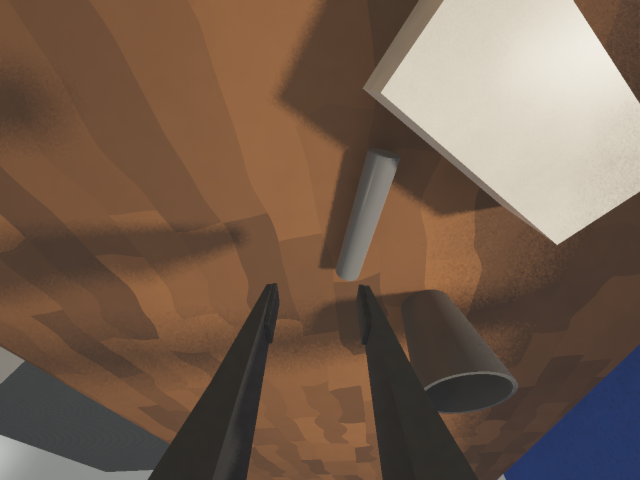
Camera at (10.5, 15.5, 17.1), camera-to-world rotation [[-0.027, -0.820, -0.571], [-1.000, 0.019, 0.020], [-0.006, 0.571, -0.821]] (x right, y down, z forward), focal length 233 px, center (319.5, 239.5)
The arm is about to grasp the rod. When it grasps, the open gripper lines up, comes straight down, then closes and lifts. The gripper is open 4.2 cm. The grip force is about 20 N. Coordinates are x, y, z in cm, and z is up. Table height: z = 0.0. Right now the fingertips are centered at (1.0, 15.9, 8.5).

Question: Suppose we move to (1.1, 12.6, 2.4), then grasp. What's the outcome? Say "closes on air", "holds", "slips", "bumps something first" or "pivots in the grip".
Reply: closes on air

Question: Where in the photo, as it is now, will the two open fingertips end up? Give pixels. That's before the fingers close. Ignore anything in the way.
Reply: (335, 229) and (392, 230)

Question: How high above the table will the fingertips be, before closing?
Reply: 2.4 cm

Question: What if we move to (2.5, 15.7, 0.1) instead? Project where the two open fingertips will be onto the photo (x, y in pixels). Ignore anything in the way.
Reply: (294, 200) and (347, 201)

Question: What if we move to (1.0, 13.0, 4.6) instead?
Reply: (330, 247) and (392, 248)

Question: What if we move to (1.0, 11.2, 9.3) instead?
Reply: (369, 303) and (452, 304)
